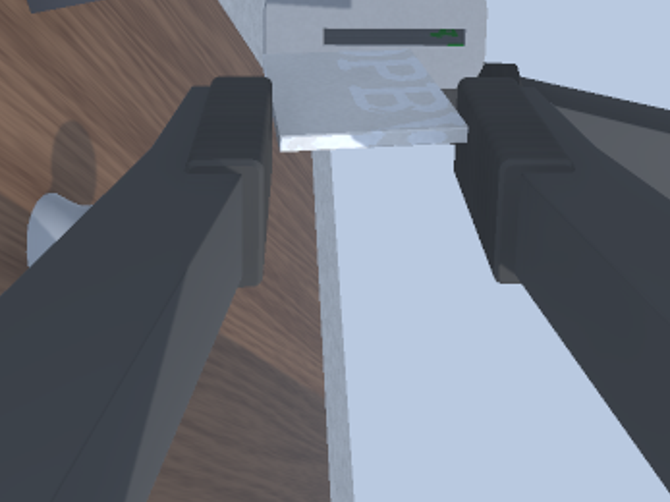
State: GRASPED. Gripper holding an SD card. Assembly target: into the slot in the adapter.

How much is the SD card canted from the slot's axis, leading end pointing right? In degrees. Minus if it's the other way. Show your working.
Leading end at (337, 57)
30 mm back along its center line: (373, 133)
If it were straight, that would be at (346, 133)
The difference has a component of 25.8 px right
At about 7.9 px/mm, that's 25.8 / 7.9 = 3.3 mm
Its tail end leans asin(3.3 / 30) = 6° that way, so its leading end points left
Answer: -6
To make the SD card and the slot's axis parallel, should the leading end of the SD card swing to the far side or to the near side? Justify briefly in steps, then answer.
If it were straight, the SD card would be seen about 19° from end-on
It's seen about 21° from end-on
Its tail end leans 21 - 19 = 2° to the far side, so its leading end points to the near side
Answer: far side
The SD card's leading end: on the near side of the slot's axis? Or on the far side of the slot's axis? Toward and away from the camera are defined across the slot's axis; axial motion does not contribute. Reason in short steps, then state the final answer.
Leading end at (337, 57), slot at (394, 37)
Gap along the axis ≈ 11.3 mm
Pushed straight in, it lands at (335, 36)
Its miss has a component of 13.7 px to the near side
Scale that way ≈ 5.52 px/mm
Offset = 13.7 / 5.52 = 2.5 mm
Answer: near side
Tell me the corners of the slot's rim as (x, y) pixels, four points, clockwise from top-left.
(323, 28), (464, 29), (464, 45), (323, 44)
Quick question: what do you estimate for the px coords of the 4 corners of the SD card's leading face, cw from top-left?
(262, 53), (410, 49), (410, 61), (262, 66)
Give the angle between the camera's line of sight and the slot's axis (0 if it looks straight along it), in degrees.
18
